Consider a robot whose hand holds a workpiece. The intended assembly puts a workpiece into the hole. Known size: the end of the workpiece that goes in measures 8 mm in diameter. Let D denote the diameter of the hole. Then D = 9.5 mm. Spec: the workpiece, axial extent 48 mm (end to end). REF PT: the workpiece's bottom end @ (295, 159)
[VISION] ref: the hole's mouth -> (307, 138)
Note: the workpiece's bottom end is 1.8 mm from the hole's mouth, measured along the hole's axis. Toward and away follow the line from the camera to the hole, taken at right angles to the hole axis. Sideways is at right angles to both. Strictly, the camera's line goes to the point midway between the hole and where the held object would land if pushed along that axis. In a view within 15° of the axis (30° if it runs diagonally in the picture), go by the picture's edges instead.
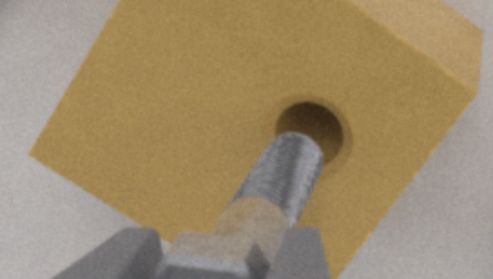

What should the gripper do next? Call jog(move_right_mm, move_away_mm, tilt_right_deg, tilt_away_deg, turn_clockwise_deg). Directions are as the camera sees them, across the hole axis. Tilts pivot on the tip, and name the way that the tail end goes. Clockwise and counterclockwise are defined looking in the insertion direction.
jog(0.2, -2.8, 1, 1, 0)
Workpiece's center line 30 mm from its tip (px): (245, 245)
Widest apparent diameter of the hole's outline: 71 px
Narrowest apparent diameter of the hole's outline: 64 px
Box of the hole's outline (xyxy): [272, 105, 341, 171]
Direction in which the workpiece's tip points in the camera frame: [0.01, -0.41, 0.91]
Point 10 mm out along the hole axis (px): (294, 163)
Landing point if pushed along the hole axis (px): (297, 155)
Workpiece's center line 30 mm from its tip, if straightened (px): (247, 251)
